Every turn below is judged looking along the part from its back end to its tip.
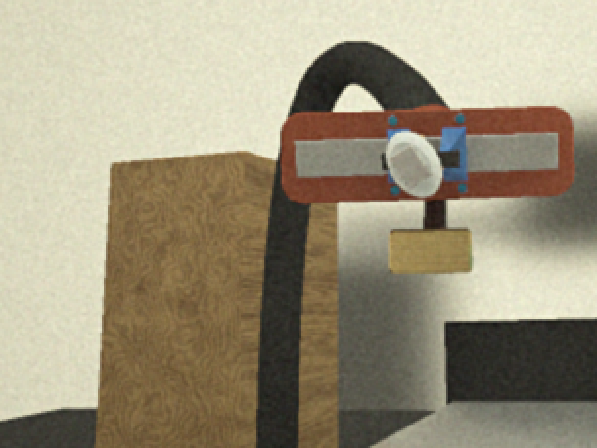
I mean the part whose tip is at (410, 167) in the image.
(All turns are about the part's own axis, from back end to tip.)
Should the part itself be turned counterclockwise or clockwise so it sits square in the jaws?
Counterclockwise
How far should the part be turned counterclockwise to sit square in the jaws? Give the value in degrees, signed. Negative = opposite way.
30
